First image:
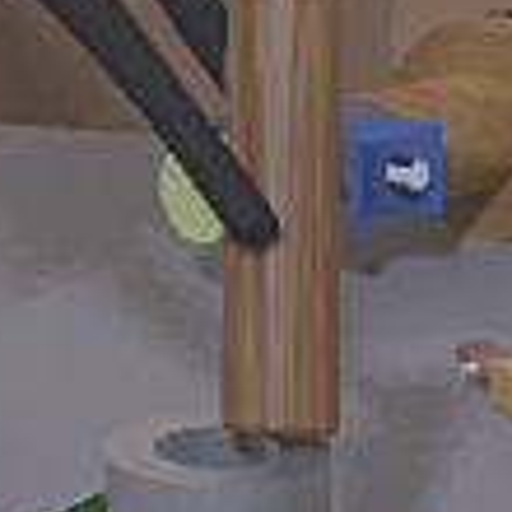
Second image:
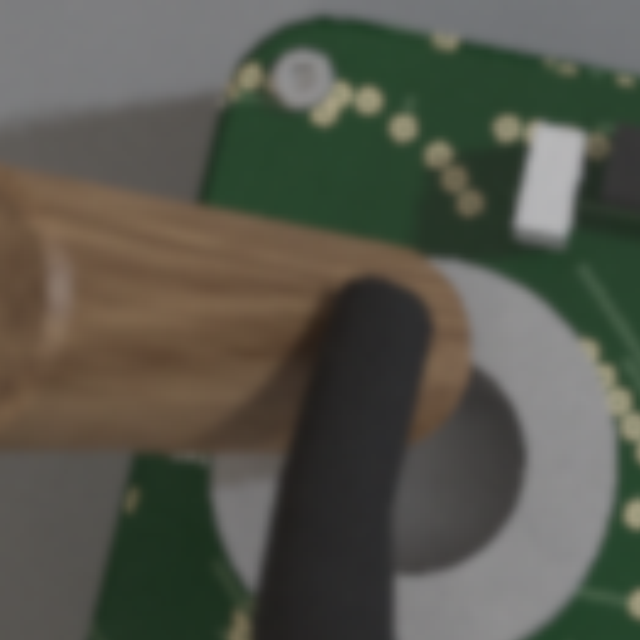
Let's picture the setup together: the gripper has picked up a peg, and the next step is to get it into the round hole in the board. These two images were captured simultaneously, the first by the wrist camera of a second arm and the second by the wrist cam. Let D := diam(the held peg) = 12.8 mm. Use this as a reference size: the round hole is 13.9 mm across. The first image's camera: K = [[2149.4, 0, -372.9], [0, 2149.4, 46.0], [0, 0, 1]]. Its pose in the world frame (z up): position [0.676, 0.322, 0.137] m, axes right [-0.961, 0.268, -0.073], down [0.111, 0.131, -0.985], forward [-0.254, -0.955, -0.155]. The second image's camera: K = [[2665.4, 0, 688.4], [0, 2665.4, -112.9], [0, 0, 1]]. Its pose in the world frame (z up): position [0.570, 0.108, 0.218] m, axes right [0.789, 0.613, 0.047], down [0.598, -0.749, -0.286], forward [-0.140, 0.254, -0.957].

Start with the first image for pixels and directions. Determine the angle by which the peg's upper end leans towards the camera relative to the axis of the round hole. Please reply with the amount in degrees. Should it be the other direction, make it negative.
-18
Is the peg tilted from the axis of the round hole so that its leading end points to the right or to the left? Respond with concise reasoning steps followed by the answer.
Leading end at [279, 432]
30 mm back along its center line: [282, 167]
If it were straight, that would be at [272, 173]
The difference has a component of 12.1 px to the right
At about 9.27 px/mm, that's 12.1 / 9.27 = 1.3 mm
Its upper end leans asin(1.3 / 30) = 2° that way, so its leading end points to the left
Answer: left
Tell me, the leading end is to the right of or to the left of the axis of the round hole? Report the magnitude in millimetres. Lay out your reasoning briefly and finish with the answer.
Leading end at [279, 432], round hole at [215, 447]
Gap along the axis ≈ 2.0 mm
Pushed straight in, it lands at [279, 449]
Its miss has a component of 63.6 px to the right
Scale that way ≈ 9.17 px/mm
Offset = 63.6 / 9.17 = 6.9 mm
Answer: right, 6.9 mm
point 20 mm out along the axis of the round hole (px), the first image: [210, 277]
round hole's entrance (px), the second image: [414, 460]
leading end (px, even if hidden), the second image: [378, 349]
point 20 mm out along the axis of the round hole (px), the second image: [395, 430]
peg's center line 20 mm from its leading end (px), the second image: [241, 334]
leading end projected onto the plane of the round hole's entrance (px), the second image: [380, 353]
